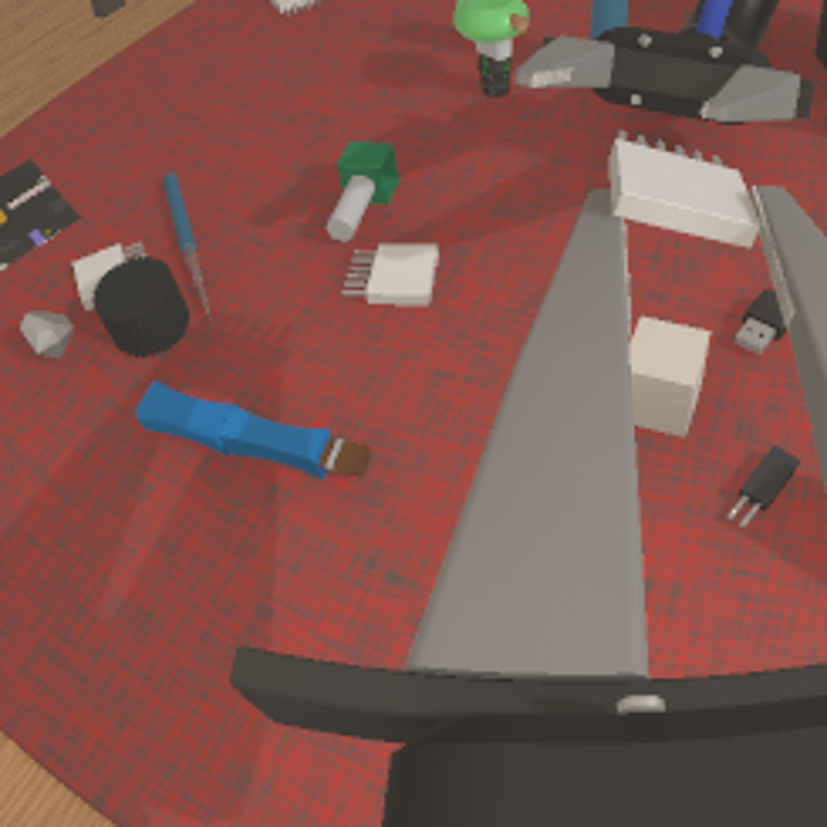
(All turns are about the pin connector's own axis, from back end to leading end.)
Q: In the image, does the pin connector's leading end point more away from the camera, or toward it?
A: away
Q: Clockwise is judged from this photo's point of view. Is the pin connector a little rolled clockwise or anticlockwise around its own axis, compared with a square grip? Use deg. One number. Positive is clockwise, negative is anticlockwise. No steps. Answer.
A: 16.9
